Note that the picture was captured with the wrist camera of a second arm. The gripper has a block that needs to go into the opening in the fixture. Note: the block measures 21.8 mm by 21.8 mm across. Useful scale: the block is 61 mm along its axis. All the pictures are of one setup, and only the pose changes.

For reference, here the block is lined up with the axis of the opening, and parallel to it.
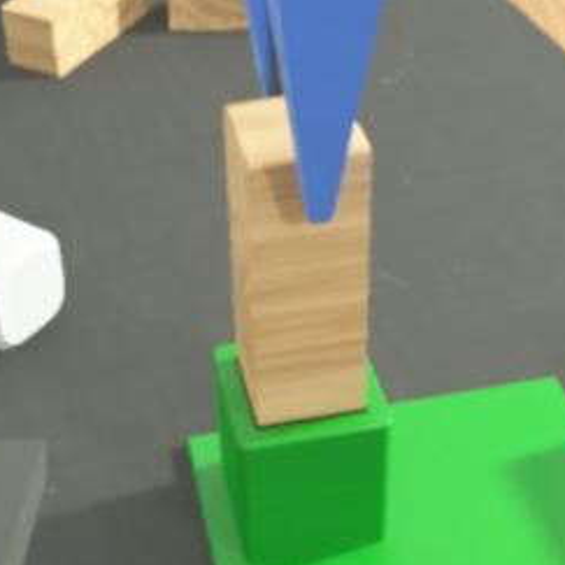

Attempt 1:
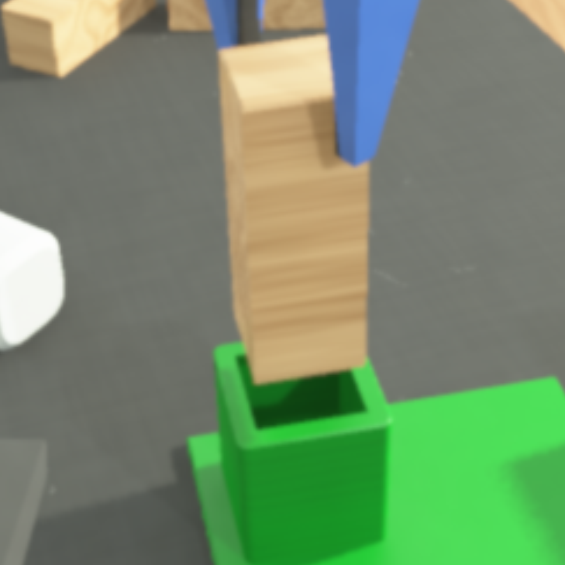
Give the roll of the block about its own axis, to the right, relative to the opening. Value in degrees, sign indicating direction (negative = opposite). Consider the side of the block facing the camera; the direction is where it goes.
0

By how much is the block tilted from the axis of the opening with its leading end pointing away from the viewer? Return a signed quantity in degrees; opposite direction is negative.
0

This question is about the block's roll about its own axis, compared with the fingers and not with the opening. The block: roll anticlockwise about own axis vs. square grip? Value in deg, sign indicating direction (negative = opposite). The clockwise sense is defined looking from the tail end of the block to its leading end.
-25

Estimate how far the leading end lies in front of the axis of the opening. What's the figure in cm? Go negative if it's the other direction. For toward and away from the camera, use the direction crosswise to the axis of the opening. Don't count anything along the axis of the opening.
0.00
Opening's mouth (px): [299, 383]

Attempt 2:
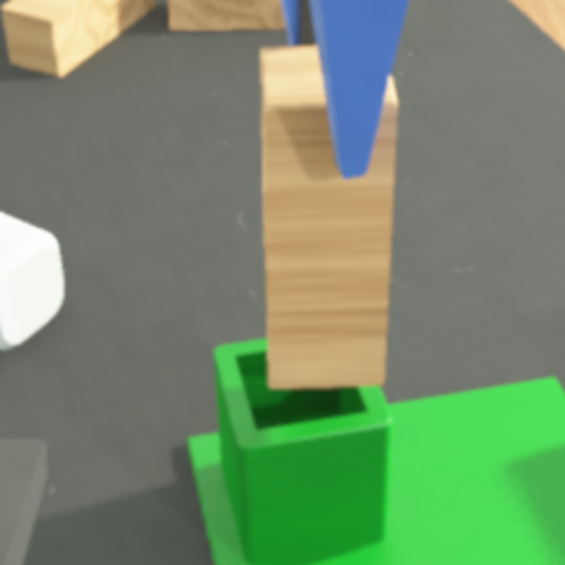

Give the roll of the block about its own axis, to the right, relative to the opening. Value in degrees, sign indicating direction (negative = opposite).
-10

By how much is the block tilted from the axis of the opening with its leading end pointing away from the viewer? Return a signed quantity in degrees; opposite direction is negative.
-2

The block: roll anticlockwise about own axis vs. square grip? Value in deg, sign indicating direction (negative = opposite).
-10

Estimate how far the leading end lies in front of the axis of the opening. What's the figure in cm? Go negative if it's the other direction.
+0.37
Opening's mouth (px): [299, 383]

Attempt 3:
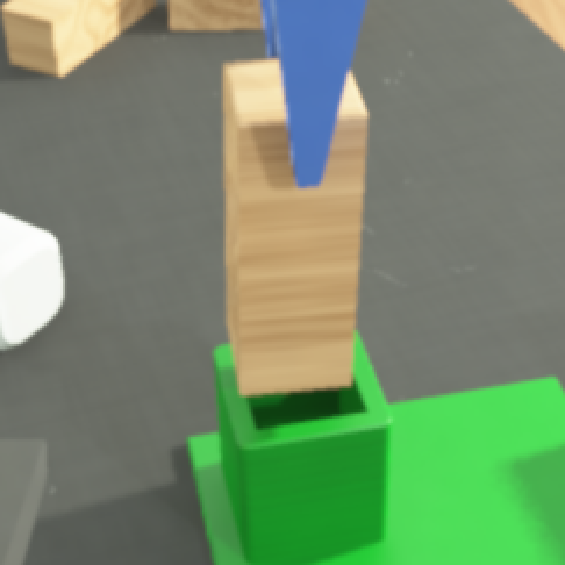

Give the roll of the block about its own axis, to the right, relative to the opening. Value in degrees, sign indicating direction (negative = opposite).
-4

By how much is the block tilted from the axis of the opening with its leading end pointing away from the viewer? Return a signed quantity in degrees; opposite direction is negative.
0

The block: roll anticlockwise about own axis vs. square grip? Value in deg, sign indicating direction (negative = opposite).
+2

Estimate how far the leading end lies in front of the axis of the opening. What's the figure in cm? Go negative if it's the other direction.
+0.05
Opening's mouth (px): [299, 383]

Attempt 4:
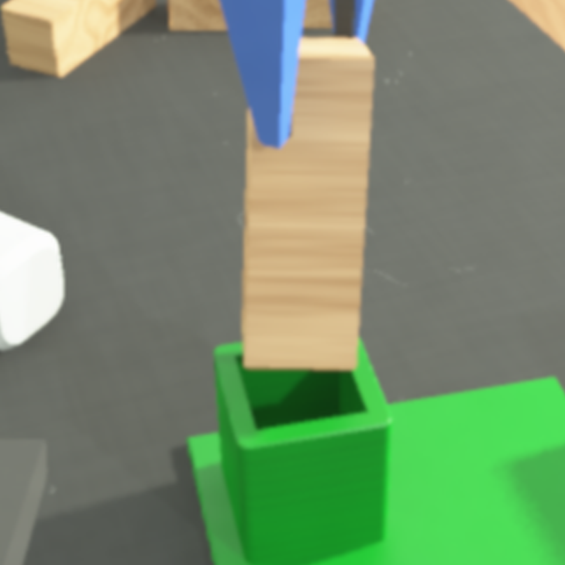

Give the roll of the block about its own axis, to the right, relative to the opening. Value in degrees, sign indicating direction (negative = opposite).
-9

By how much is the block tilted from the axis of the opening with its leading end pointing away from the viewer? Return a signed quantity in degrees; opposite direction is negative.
-20

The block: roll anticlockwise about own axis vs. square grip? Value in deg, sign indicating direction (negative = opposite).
+29

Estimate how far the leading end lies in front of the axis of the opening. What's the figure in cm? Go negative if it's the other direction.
-0.24
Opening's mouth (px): [299, 383]

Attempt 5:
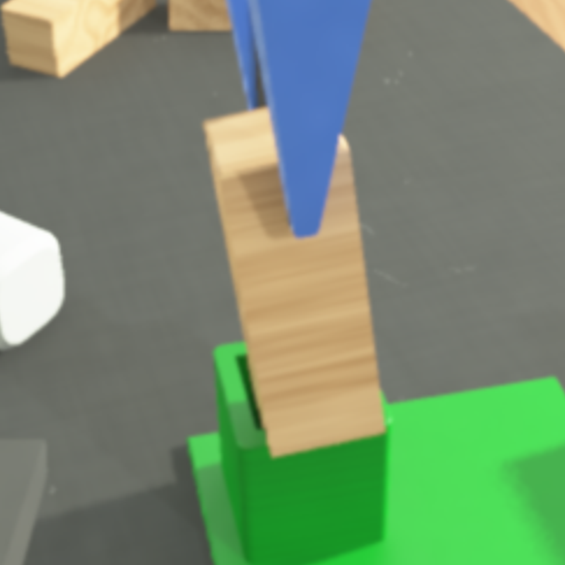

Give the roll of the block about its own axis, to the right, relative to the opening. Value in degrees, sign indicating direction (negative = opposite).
-2

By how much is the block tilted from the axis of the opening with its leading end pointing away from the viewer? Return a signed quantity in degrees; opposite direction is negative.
-5

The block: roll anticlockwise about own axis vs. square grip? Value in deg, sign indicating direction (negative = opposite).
-2

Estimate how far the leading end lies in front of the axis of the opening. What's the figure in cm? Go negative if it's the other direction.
+1.24
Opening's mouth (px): [299, 383]

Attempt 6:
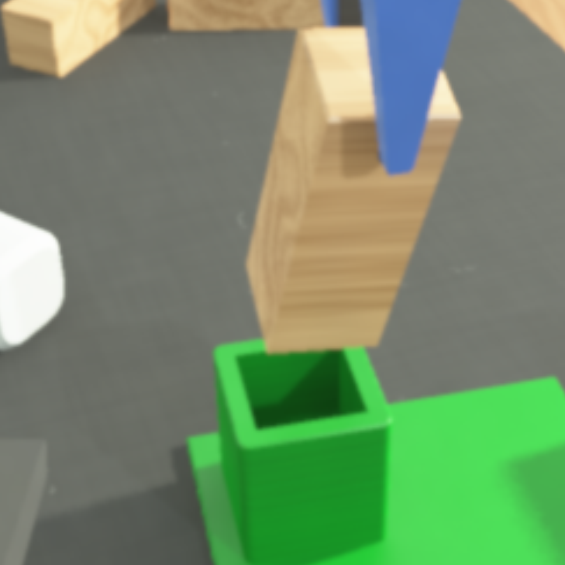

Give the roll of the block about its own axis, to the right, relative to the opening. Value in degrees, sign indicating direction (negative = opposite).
0

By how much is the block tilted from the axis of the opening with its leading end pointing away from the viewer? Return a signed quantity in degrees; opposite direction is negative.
+12

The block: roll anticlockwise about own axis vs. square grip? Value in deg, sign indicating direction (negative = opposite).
+1

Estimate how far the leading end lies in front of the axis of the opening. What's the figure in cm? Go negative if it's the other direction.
-0.05
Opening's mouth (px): [299, 383]

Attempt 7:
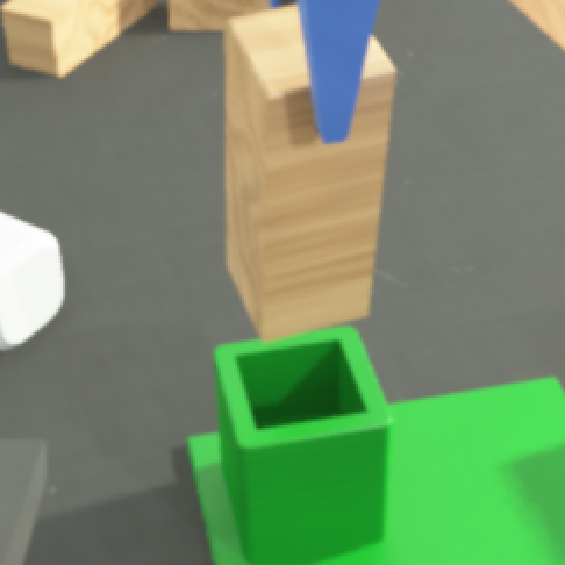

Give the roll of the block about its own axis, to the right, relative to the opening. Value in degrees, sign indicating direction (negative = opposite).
+8

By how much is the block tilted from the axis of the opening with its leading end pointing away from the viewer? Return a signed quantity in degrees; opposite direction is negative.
+9

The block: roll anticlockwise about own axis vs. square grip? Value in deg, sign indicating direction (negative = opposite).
+8

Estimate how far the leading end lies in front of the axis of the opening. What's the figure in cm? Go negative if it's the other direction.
-0.53
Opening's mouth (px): [299, 383]
